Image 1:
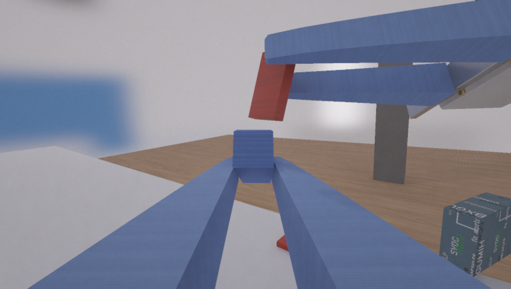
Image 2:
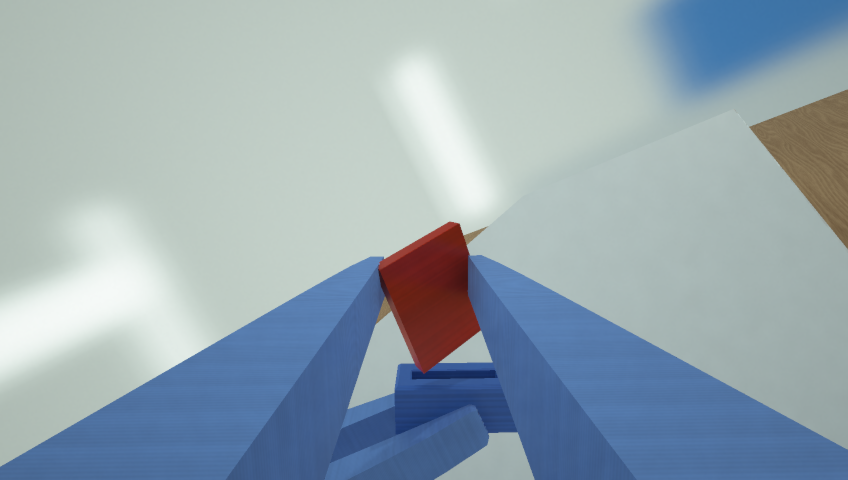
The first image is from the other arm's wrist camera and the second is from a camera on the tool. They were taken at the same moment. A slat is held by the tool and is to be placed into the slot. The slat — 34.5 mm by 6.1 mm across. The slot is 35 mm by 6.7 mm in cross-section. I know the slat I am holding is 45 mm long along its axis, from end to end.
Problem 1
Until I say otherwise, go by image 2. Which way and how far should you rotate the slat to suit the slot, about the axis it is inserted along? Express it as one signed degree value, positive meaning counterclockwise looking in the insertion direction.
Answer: -31°
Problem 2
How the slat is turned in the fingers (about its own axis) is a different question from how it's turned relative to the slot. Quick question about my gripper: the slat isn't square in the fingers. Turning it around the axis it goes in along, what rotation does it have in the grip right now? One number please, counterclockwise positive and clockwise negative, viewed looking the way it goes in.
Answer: 33°
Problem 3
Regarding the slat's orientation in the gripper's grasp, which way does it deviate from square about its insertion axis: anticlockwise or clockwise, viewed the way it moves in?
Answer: Anticlockwise
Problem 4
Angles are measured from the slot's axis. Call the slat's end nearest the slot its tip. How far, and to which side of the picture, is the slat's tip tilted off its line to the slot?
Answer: 17° to the right
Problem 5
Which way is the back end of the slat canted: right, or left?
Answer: It's canted left.
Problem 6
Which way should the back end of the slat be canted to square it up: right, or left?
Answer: It should be canted right.
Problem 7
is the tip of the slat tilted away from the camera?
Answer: yes
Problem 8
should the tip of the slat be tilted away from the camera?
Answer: no
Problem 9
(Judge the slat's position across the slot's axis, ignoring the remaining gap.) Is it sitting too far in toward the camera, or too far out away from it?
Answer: Too far in toward the camera
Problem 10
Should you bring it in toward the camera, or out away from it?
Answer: Out away from it
